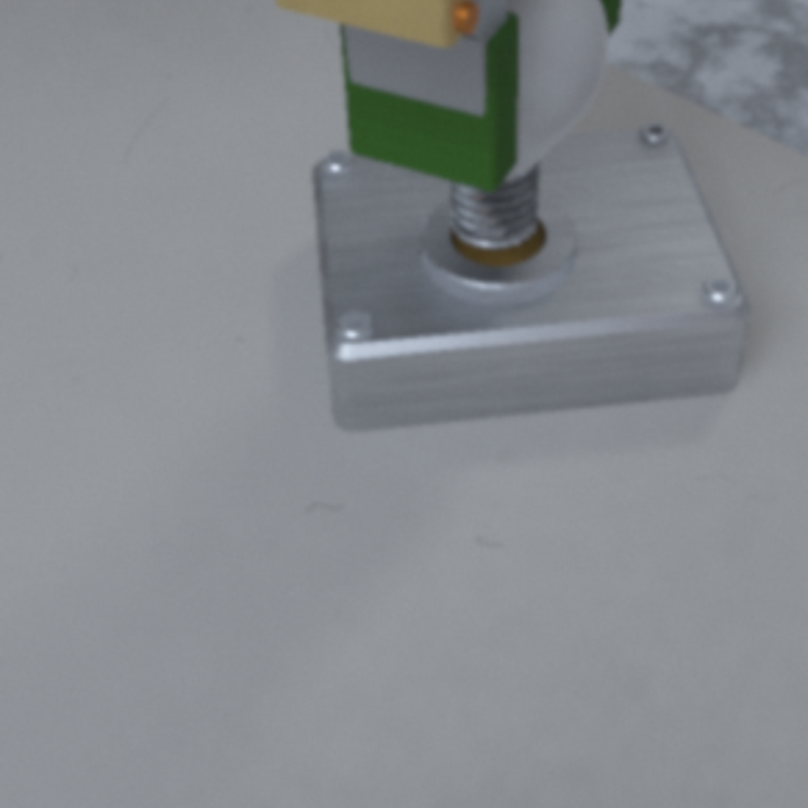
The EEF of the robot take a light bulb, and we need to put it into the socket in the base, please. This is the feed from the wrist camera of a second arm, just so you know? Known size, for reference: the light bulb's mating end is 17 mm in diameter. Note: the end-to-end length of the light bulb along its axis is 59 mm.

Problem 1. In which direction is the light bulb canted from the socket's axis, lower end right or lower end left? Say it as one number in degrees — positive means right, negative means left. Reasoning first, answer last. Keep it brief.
Lower end at [494, 221]
10 mm back along its center line: [494, 180]
If it were straight, that would be at [494, 180]
The difference has a component of 0.0 px left
At about 5.4 px/mm, that's 0.0 / 5.4 = 0.0 mm
Its top leans asin(0.0 / 10) = 0° that way
So: 0

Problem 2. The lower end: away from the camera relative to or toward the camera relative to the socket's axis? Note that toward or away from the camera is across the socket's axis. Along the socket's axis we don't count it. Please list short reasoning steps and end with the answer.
Lower end at [494, 221], socket at [498, 234]
Gap along the axis ≈ 1.8 mm
Pushed straight in, it lands at [494, 229]
Its miss has a component of 5.1 px away from the camera
Scale that way ≈ 3.37 px/mm
Offset = 5.1 / 3.37 = 1.5 mm
So: away

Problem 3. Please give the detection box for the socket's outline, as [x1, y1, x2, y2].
[449, 203, 547, 266]

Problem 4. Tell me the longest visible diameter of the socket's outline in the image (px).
98 px

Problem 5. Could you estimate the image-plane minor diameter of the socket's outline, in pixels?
62 px

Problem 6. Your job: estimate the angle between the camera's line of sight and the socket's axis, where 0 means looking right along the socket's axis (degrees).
50°

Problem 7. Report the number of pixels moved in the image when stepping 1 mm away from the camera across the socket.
3.4

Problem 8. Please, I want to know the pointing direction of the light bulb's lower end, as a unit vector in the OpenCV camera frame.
[0.02, 0.79, 0.61]
